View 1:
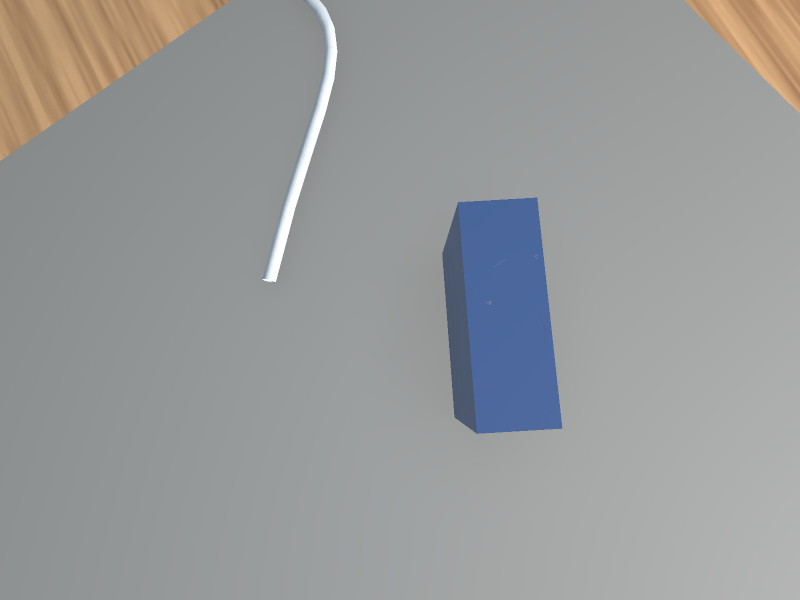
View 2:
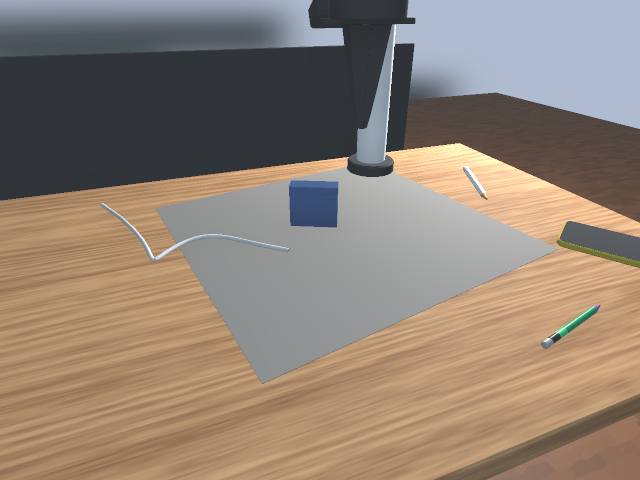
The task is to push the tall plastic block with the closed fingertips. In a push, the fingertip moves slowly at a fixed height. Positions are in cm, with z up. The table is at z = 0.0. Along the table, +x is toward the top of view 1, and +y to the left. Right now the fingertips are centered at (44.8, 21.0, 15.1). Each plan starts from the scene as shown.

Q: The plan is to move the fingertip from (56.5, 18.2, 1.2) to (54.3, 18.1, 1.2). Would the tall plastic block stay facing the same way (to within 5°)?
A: Yes.

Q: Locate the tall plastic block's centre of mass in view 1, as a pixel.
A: (489, 323)

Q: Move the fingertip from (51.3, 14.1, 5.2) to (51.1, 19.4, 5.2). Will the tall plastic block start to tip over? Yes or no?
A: Yes

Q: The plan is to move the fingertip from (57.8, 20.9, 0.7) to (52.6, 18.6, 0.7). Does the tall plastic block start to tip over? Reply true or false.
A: false

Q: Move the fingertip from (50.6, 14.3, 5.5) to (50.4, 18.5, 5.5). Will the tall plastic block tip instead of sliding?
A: Yes

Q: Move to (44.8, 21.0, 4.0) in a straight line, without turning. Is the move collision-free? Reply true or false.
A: true

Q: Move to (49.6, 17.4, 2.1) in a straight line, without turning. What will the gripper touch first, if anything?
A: The tall plastic block

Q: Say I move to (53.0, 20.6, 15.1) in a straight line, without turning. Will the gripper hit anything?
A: No

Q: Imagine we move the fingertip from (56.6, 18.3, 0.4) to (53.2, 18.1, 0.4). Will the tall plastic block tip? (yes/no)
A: no

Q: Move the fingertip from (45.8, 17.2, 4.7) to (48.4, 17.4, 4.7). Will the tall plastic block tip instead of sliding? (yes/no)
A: no

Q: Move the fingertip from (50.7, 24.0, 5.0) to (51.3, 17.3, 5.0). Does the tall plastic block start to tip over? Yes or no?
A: Yes
